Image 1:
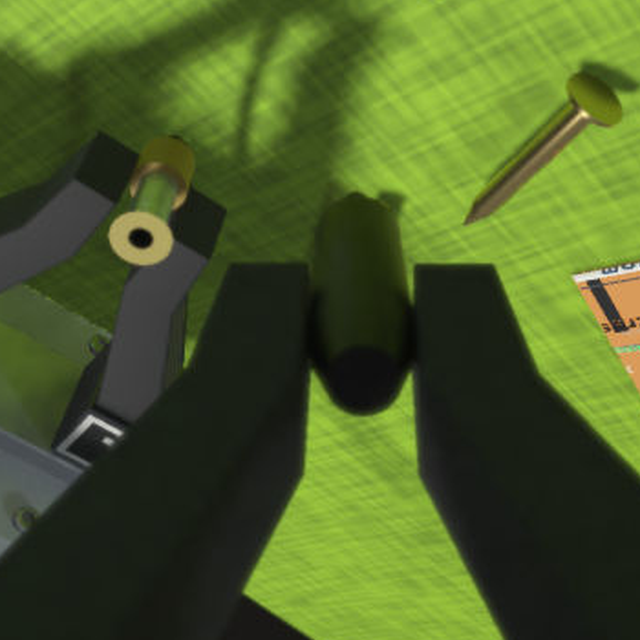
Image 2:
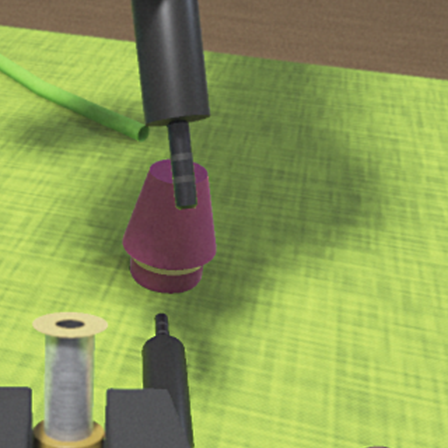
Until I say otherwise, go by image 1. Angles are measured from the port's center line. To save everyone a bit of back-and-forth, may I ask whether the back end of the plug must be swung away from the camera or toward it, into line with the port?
Away

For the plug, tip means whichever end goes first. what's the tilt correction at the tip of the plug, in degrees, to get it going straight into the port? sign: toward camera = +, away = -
+14°

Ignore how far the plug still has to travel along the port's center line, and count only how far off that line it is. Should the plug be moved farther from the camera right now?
Yes

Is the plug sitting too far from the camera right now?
No

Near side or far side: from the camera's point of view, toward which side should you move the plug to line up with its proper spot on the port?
Far side

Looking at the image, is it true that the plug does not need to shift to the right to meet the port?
Yes

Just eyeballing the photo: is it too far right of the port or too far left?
It's too far right.

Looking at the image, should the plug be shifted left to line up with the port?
Yes

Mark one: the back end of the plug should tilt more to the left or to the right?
right

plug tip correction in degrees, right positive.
-2
